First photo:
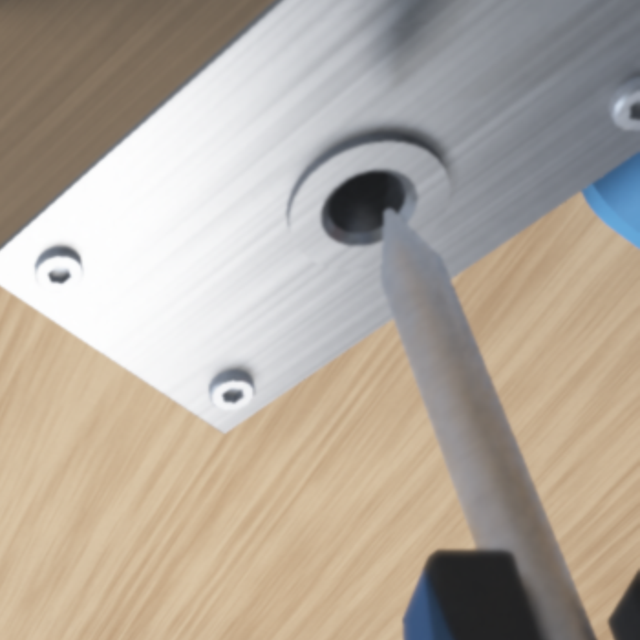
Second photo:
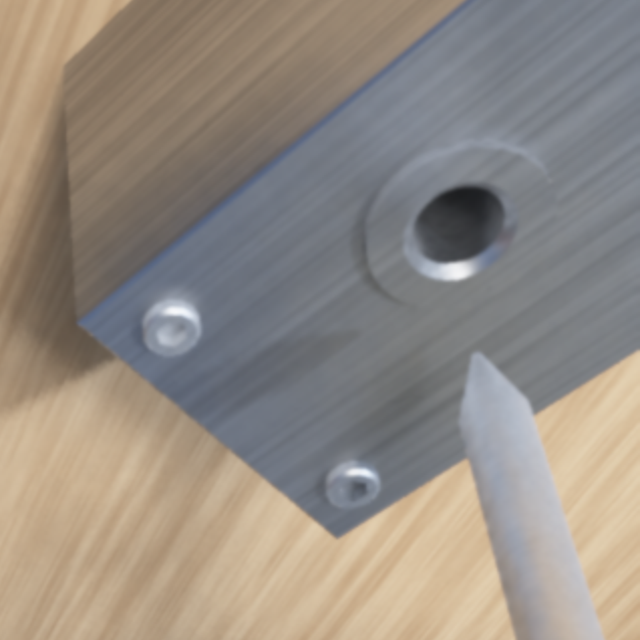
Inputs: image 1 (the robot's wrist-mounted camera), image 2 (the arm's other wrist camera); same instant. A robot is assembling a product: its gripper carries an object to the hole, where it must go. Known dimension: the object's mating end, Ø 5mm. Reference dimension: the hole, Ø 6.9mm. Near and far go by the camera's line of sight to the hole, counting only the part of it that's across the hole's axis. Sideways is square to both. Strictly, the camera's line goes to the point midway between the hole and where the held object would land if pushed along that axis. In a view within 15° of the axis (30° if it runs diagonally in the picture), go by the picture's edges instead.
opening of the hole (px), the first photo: (368, 208)
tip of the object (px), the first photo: (388, 212)
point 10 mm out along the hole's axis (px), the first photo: (393, 283)
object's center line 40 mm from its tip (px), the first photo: (543, 617)
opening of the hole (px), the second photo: (460, 232)
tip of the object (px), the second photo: (477, 356)
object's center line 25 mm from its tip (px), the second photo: (542, 583)
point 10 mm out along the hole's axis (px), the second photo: (487, 309)
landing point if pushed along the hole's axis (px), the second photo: (457, 296)
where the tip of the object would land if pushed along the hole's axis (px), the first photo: (368, 154)
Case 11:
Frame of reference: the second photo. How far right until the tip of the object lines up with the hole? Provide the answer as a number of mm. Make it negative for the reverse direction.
1.7
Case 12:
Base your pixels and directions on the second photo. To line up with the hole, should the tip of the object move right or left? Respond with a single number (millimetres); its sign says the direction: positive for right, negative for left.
1.7
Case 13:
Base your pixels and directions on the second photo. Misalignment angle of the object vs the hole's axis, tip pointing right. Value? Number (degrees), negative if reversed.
1
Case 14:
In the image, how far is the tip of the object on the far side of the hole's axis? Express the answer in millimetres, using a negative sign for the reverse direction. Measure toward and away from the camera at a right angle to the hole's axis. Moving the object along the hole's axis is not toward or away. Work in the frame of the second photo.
5.7
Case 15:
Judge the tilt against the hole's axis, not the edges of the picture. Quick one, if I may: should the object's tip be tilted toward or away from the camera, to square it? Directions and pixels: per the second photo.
Toward
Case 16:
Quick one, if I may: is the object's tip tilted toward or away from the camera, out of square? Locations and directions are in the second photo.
Away
